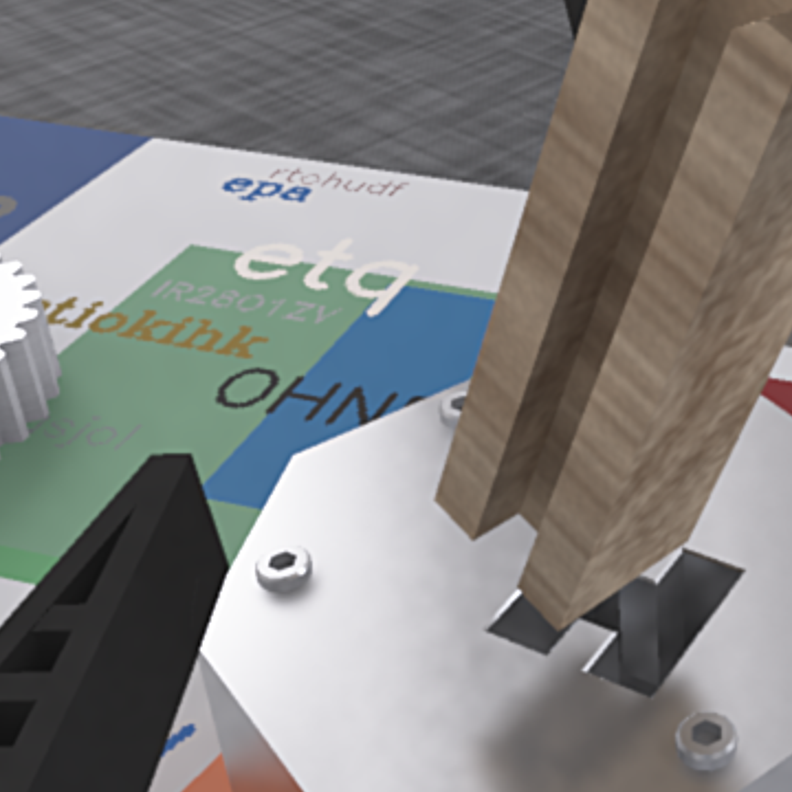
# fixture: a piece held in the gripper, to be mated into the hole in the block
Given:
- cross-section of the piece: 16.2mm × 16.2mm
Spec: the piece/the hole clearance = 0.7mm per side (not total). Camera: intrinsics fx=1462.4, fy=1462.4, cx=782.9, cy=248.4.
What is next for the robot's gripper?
Swing the piece's tail end 17° left and 12° away from the camera, pivoting on its leading end. Twist it 13° counterclockwise, as seen from its tail end. Shift the piece 4.7 mm right and 2.5 mm away from the camera. Then guide it straight in.
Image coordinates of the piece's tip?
x=560, y=528
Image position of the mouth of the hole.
x=617, y=599
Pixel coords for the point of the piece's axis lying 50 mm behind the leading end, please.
x=740, y=81
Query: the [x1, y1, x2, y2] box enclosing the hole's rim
[488, 521, 740, 687]
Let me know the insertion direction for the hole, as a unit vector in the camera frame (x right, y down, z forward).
[-0.02, 0.86, 0.51]
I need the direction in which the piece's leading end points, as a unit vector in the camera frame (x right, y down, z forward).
[-0.34, 0.72, 0.60]
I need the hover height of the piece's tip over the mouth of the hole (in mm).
11.4 mm
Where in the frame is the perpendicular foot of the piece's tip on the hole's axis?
x=612, y=505
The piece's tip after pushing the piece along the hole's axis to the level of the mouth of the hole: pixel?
x=568, y=623
